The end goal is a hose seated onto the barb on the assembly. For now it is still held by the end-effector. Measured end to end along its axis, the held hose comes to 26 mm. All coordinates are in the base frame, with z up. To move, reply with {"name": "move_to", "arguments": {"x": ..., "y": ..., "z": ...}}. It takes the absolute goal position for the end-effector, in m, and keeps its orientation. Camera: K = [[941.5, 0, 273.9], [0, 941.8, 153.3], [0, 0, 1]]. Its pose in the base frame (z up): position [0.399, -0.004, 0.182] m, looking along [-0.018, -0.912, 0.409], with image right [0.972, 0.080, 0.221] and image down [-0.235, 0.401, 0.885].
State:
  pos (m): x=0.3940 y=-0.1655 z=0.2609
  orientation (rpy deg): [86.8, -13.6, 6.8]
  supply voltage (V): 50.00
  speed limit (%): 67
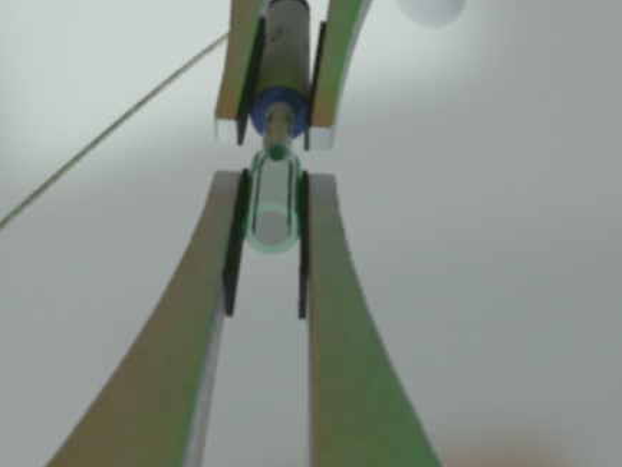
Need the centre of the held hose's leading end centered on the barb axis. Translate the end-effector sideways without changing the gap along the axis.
{"name": "move_to", "arguments": {"x": 0.3938, "y": -0.1655, "z": 0.2610}}
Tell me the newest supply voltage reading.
50.00 V
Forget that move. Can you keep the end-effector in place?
{"name": "move_to", "arguments": {"x": 0.3940, "y": -0.1655, "z": 0.2609}}
